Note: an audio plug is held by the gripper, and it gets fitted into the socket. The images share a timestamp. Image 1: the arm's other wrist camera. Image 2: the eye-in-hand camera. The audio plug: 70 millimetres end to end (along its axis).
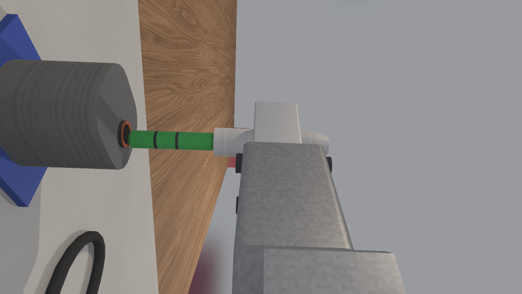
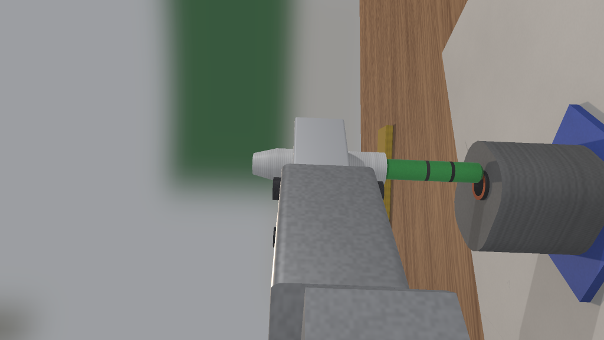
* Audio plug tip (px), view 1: (130, 139)
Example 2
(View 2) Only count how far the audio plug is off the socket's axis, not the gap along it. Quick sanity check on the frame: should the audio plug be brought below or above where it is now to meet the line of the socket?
Below
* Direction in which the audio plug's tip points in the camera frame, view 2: [1.00, 0.04, 0.00]
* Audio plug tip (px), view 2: (480, 173)
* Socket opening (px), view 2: (478, 185)
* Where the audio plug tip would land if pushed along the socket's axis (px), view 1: (129, 139)
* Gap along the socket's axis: 0 mm
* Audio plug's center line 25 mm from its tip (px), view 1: (200, 141)
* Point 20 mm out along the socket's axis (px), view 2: (414, 182)
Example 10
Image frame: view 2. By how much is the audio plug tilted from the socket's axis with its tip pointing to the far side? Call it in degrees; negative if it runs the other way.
0
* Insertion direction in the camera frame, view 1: [-1.00, -0.04, -0.01]
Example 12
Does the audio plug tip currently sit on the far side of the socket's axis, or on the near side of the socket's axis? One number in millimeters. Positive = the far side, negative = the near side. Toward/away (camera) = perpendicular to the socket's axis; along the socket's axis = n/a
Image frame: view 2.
-1
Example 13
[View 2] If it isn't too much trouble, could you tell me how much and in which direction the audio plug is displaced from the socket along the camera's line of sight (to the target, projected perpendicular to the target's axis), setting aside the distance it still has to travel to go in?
1 mm toward the camera
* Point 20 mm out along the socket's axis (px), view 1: (184, 136)
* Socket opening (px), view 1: (126, 134)
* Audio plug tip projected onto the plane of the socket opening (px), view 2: (480, 173)
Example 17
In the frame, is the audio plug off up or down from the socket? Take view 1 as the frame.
down
